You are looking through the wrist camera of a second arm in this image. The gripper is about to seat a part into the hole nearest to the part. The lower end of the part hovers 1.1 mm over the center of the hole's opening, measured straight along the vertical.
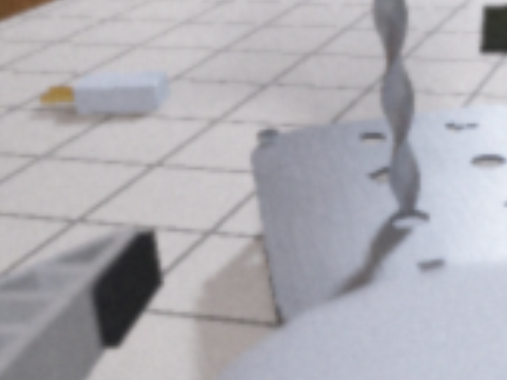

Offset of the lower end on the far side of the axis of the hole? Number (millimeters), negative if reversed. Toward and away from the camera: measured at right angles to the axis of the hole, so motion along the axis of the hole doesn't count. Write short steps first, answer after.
Lower end at [406, 206], hole at [409, 218]
Gap along the axis ≈ 1.1 mm
Pushed straight in, it lands at [406, 211]
Its miss has a component of 7.4 px away from the camera
Scale that way ≈ 2.01 px/mm
Offset = 7.4 / 2.01 = 3.7 mm
Answer: 3.7
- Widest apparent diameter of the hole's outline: 36 px
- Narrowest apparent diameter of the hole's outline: 15 px
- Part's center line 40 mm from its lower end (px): [390, 21]
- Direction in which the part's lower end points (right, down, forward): [0.03, 0.89, 0.46]
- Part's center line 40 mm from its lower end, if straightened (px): [391, 20]
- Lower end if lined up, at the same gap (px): [409, 213]
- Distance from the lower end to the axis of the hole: 3.7 mm
